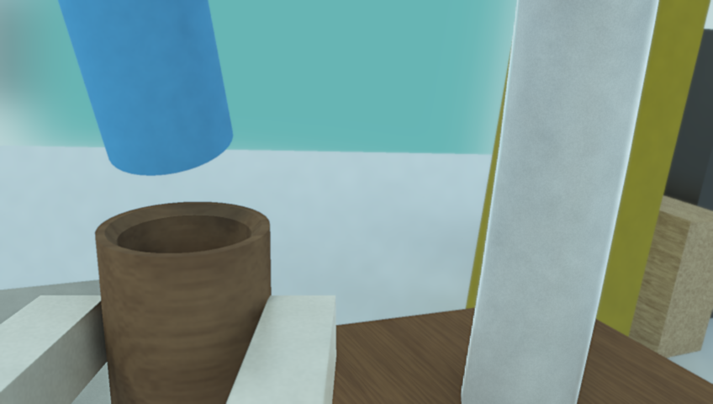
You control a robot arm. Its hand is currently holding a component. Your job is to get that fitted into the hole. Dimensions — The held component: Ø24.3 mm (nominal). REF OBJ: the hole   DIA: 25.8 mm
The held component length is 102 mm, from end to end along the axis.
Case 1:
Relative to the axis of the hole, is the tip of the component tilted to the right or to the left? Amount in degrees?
right, 9°
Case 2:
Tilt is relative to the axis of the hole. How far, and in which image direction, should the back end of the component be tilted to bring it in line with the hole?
9° to the right
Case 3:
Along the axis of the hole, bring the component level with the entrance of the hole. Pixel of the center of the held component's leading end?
(176, 217)
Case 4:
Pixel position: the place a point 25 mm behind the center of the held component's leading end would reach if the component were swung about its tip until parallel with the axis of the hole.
(163, 10)
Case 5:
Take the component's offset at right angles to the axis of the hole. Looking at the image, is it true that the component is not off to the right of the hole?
Yes
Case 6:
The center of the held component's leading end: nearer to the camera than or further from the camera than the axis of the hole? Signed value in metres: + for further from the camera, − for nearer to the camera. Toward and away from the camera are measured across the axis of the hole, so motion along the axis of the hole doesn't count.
0.0055
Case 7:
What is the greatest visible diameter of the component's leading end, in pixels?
127 px
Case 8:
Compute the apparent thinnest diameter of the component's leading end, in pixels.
57 px
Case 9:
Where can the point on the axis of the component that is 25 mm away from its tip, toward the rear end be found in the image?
(140, 18)
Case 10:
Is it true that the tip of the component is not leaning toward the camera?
Yes
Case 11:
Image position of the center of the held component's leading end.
(171, 142)
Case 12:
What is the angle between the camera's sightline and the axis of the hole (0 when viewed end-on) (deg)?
71°
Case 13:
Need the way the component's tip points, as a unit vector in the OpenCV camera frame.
[0.05, 0.82, 0.57]
